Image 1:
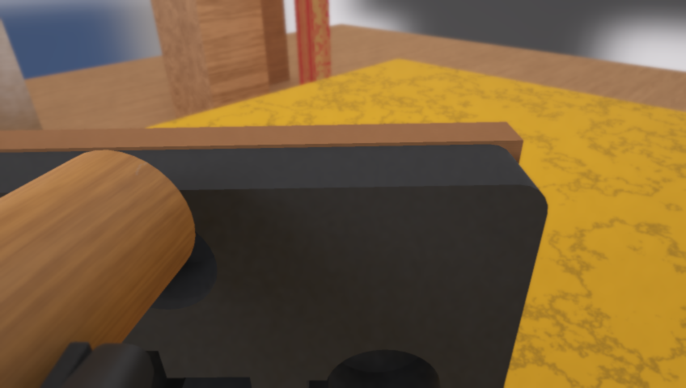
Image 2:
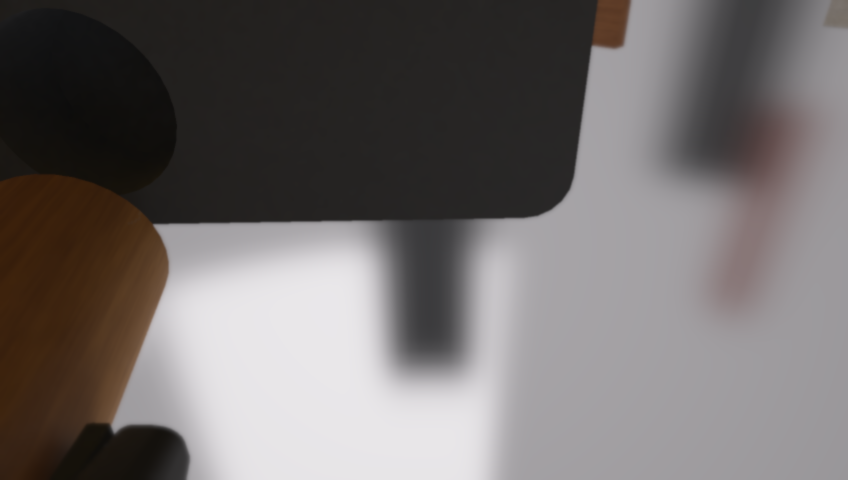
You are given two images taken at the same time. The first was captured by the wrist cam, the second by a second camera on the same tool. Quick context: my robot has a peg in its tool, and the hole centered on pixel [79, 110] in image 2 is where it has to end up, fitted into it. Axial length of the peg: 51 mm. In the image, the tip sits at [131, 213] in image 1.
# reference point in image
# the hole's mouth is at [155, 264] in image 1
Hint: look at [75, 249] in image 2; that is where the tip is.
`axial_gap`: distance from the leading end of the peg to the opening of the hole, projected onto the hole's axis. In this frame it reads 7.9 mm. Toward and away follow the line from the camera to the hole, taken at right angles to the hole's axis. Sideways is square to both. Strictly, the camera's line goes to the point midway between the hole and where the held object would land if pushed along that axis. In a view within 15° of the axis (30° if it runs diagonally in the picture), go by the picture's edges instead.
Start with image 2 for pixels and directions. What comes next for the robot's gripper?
Swing the peg's rear end 7.0° up in the image and 5.7° farther from the camera, pivoting on its tip. Move the peg 14.0 mm up in the image and 11.9 mm closer to the camera. Then guide it straight in.
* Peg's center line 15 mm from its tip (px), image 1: [76, 260]
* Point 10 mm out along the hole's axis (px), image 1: [137, 295]
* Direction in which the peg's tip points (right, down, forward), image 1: [0.15, -0.45, 0.88]
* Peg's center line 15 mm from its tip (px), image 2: [30, 316]
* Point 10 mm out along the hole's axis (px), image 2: [36, 134]
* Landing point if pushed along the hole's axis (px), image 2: [102, 223]
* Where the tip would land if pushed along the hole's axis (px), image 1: [148, 192]
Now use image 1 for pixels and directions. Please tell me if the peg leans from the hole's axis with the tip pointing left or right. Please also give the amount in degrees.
8.5° right
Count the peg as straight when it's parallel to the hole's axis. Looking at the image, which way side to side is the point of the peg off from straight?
Right
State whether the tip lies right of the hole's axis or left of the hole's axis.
Left
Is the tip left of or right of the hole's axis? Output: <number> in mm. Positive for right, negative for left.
-9.3
